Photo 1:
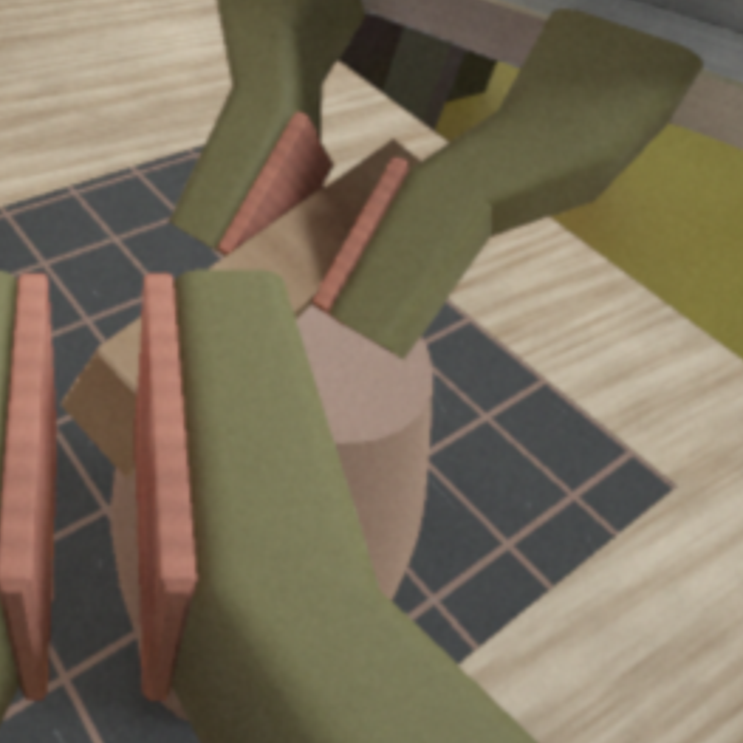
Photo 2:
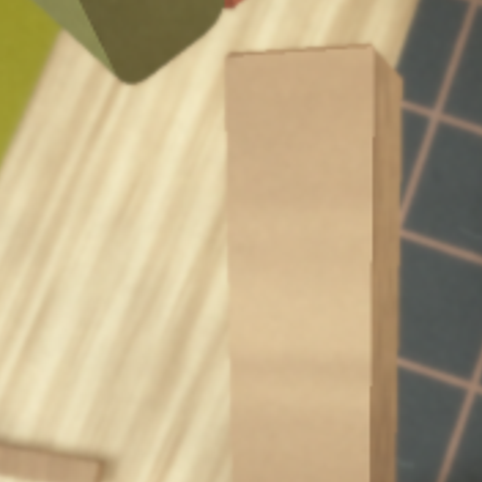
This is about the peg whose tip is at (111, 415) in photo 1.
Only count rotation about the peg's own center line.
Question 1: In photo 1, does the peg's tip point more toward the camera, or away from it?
toward

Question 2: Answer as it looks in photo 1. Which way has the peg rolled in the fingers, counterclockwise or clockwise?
clockwise
